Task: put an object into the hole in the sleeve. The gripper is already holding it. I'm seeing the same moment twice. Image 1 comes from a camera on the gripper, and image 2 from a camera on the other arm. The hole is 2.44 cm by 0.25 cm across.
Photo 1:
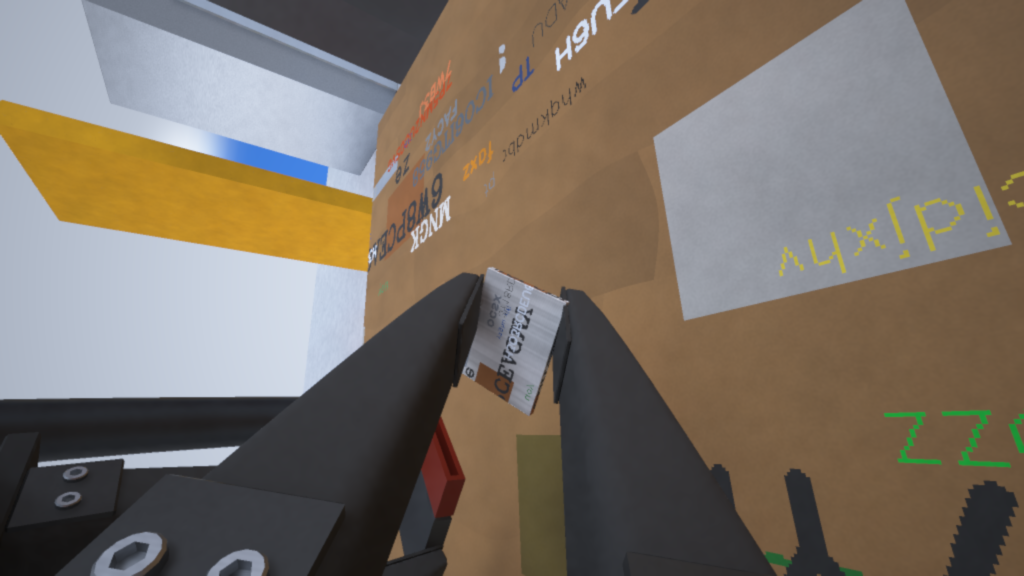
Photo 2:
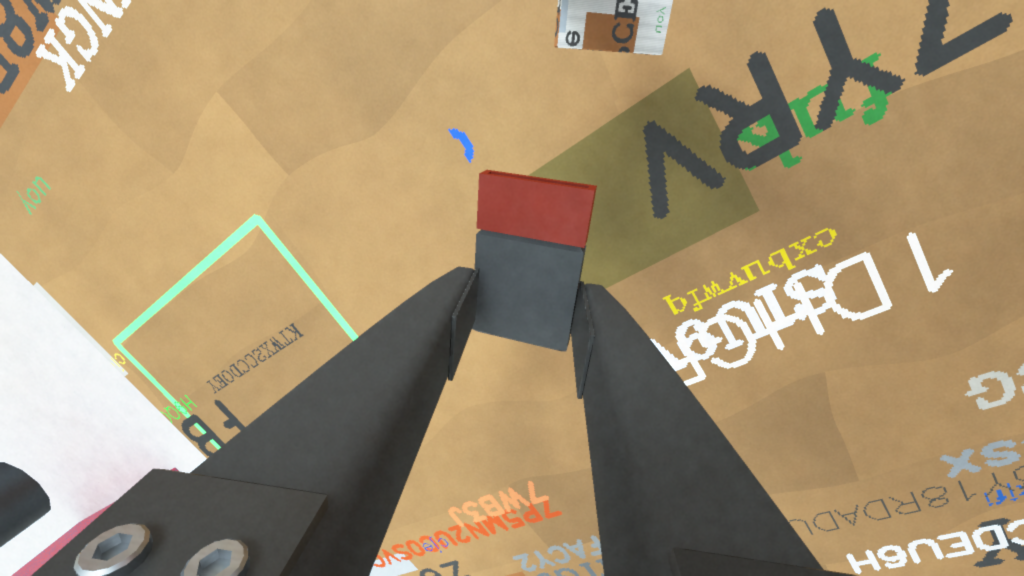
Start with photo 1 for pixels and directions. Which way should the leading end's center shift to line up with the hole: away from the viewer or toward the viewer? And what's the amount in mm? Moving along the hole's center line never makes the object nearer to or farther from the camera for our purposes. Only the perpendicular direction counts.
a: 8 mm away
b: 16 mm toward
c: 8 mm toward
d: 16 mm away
a

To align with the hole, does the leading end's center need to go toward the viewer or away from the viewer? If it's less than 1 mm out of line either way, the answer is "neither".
Away

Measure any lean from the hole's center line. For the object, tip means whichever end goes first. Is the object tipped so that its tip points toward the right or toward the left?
Its tip points toward the right.

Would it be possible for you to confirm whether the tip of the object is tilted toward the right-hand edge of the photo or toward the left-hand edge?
It is tilted toward the right-hand edge.

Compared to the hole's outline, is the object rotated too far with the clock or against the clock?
against

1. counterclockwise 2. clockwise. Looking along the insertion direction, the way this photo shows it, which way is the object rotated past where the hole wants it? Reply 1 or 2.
1

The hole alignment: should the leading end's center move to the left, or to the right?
Left

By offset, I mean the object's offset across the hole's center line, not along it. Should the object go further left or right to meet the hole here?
left

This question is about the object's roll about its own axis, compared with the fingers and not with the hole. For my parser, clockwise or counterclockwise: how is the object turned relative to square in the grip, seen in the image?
clockwise

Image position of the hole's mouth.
(443, 445)

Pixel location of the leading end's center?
(495, 392)

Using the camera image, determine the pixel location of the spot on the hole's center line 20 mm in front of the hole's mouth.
(460, 390)

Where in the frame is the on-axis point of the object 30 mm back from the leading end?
(524, 291)

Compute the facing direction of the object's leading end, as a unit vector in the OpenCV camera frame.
[-0.26, 0.92, 0.28]

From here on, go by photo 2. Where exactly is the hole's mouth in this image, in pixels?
(537, 179)

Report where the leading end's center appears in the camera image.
(609, 51)

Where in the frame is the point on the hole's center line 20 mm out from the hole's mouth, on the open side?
(548, 86)

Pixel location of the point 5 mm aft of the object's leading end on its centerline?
(613, 23)

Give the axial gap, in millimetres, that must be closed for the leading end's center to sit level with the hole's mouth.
28 mm

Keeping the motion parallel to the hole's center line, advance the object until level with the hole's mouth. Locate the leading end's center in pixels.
(587, 182)

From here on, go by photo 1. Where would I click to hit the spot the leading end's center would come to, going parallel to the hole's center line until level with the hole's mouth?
(468, 471)
